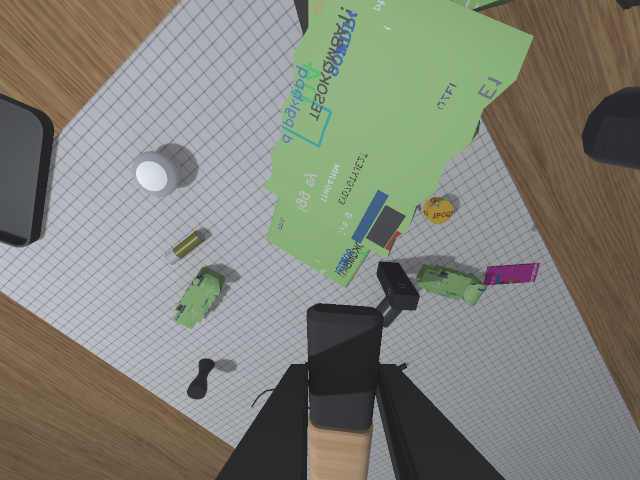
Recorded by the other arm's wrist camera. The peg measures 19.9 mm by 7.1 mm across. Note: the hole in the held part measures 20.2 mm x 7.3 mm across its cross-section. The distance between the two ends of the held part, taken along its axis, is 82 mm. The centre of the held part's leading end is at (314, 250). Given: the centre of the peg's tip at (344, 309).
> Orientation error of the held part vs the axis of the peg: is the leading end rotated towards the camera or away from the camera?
away
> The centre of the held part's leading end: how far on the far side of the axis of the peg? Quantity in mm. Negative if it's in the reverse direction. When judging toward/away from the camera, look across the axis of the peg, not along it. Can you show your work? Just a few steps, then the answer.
Leading end at (314, 250), peg at (344, 309)
Gap along the axis ≈ 9.8 mm
Pushed straight on, it lands at (315, 279)
Its miss has a component of 28.6 px away from the camera
Scale that way ≈ 2.19 px/mm
Offset = 28.6 / 2.19 = 13.1 mm
So: +13.1
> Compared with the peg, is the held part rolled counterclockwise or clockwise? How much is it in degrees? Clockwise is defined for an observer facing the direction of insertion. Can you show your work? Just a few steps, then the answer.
Across its leading end, its midline runs from (277, 228) to (354, 274)
Matched to the peg, that would run from (271, 236) to (356, 265)
So it's rolled about 17° clockwise
So: clockwise, 17 degrees
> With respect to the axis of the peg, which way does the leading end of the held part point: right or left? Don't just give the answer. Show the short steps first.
Leading end at (314, 250)
50 mm back along its center line: (401, 58)
If it were straight, that would be at (311, 40)
The difference has a component of 85.6 px right
At about 5.29 px/mm, that's 85.6 / 5.29 = 16.2 mm
Its rear end leans asin(16.2 / 50) = 19° that way, so its leading end points left
So: left
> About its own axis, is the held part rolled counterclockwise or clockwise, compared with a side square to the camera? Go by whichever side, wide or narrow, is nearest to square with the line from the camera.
clockwise
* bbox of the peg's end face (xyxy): [313, 303, 377, 315]
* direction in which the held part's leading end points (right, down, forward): [-0.29, 0.69, 0.66]
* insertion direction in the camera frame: [0.02, 0.90, 0.44]
